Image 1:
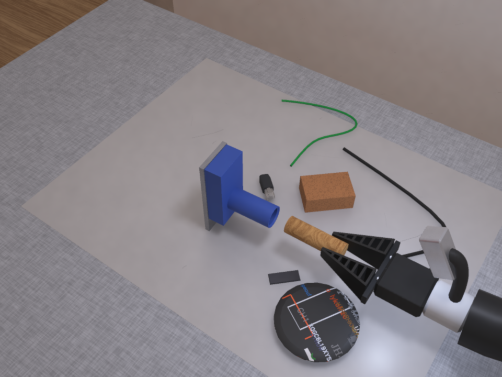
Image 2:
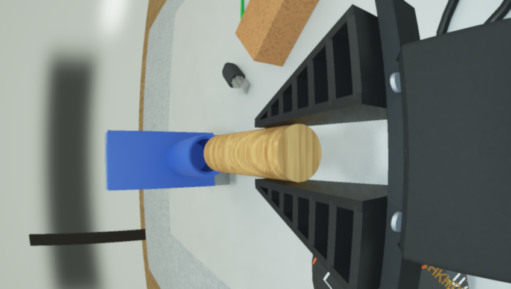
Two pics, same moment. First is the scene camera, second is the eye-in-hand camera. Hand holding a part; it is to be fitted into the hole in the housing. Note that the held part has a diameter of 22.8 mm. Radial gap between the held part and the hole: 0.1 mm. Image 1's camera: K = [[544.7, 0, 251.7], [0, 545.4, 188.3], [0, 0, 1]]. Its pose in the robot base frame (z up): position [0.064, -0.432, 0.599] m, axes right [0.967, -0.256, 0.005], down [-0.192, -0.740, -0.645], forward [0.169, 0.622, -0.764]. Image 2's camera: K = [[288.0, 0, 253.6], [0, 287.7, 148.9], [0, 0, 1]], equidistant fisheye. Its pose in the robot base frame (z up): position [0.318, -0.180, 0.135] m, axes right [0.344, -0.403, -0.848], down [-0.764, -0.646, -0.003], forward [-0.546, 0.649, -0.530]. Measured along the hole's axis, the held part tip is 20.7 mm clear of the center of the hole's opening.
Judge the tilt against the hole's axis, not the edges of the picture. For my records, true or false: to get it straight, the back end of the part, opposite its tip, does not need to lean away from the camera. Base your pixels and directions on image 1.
False
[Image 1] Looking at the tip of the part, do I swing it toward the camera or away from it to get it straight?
Toward
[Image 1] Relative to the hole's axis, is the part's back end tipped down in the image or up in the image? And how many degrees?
Down, 1.8°
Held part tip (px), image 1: (288, 224)
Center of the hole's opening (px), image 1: (274, 217)
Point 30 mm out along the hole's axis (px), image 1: (295, 227)
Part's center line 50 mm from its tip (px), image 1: (324, 242)
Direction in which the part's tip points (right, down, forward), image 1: [-0.83, -0.41, 0.38]
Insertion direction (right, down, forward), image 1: [-0.86, -0.40, 0.33]
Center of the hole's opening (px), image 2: (208, 155)
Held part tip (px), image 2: (221, 153)
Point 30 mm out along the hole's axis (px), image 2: (228, 152)
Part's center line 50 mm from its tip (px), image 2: (264, 153)
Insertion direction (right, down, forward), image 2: [-0.53, 0.07, 0.85]
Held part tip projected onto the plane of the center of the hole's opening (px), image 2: (208, 155)
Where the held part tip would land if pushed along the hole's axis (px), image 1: (274, 217)
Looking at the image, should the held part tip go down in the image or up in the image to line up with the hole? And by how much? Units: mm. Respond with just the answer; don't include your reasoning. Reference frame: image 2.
0.0 mm
